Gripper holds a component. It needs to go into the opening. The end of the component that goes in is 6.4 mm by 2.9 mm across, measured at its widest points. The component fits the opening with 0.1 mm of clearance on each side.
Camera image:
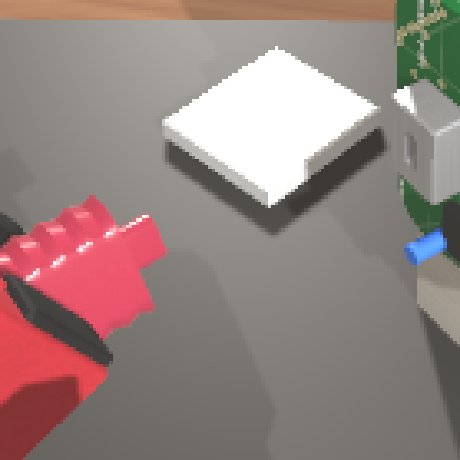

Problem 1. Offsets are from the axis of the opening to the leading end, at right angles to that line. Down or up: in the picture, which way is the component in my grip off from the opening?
up

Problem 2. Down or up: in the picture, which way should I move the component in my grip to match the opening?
down

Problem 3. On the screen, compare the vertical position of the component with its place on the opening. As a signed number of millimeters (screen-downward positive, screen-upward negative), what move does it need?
+6 mm

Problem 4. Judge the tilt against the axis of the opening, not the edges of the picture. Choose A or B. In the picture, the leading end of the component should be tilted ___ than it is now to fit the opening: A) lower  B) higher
A
